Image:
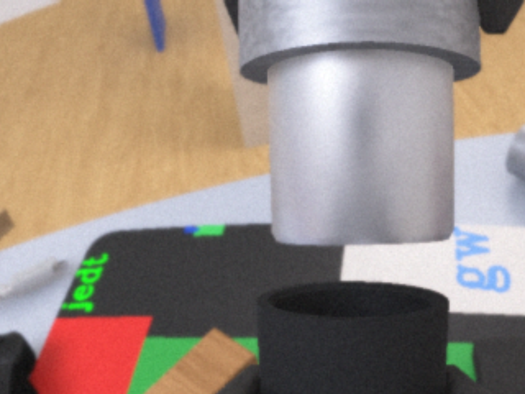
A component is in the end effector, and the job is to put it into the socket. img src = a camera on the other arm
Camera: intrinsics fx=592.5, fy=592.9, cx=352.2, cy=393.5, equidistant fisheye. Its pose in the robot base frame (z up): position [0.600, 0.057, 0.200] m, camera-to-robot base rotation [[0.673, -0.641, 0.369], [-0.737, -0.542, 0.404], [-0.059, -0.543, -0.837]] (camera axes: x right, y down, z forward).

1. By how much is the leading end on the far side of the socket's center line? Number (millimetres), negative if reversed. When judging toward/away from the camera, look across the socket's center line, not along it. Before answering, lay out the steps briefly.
Leading end at [363, 237], socket at [352, 297]
Gap along the axis ≈ 10.6 mm
Pushed straight in, it lands at [362, 313]
Its miss has a component of 16.3 px toward the camera
Scale that way ≈ 1.42 px/mm
Offset = 16.3 / 1.42 = 11.5 mm
=> -11.5
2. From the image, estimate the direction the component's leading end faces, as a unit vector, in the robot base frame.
[-0.47, -0.39, -0.79]
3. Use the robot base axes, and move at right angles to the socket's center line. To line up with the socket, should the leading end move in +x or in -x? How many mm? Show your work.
Move right ≈ -1.5 mm, along [0.67, -0.74, -0.05]
Move away from the camera ≈ 11.4 mm, along [0.58, 0.56, -0.59]
x: -1.5 × 0.67 + 11.4 × 0.58 = 5.6 mm
=> +x, 5.6 mm
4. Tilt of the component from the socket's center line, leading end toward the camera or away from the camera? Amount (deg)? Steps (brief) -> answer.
If it were straight, the component would be seen about 84° from end-on
It's seen about 86° from end-on
Its back end leans 86 - 84 = 2° away from the camera, so its leading end points toward the camera
=> toward, 2°
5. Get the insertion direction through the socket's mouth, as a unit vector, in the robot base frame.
[-0.47, -0.36, -0.81]
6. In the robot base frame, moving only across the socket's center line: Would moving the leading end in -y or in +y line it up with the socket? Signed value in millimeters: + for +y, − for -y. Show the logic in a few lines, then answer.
Move right ≈ -1.5 mm, along [0.67, -0.74, -0.05]
Move away from the camera ≈ 11.4 mm, along [0.58, 0.56, -0.59]
y: -1.5 × -0.74 + 11.4 × 0.56 = 7.5 mm
=> 7.5
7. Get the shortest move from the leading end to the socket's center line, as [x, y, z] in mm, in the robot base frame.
[5.6, 7.6, -6.7]
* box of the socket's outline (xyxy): [273, 283, 431, 315]
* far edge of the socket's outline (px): [353, 283]
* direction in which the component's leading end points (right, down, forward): [0.02, 0.94, 0.33]
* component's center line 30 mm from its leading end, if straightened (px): [363, 20]
